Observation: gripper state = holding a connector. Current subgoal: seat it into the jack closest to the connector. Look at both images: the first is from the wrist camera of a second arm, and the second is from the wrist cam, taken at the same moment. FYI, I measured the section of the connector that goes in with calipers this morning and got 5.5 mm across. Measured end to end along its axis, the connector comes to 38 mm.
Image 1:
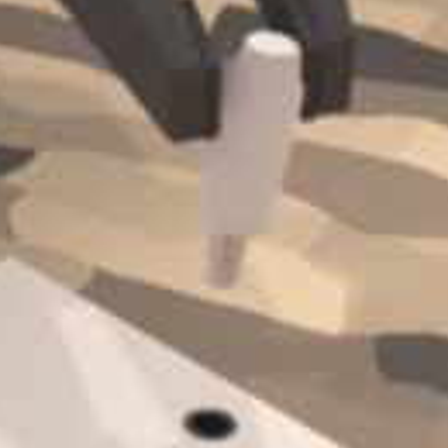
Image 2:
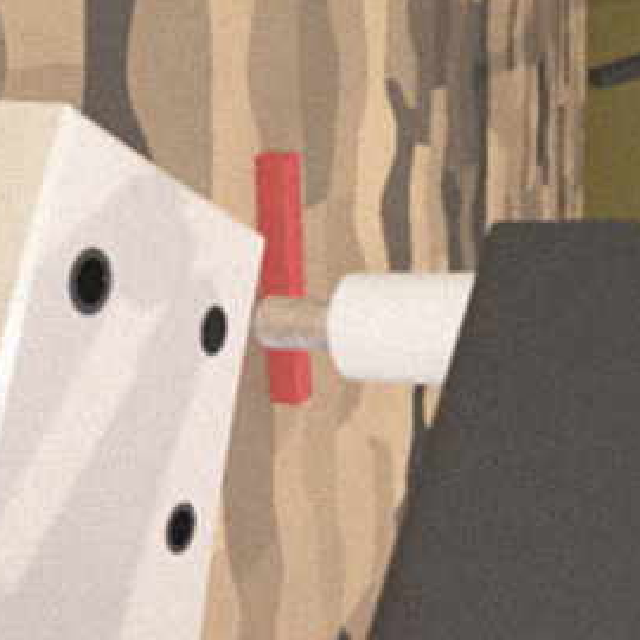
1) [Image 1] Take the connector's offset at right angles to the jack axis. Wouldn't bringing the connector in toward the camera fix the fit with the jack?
Yes

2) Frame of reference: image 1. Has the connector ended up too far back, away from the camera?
Yes

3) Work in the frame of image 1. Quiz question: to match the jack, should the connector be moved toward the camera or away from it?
Toward it

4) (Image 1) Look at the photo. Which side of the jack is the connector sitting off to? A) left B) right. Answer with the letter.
A

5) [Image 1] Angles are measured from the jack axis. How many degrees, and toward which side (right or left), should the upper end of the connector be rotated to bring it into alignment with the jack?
7° to the left

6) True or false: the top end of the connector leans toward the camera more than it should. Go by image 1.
False

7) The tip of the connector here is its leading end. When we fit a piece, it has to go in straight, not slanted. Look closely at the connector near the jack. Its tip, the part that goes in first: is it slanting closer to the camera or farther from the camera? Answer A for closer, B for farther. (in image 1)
A

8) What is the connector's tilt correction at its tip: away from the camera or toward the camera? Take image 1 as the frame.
The tip needs 3° away from the camera.
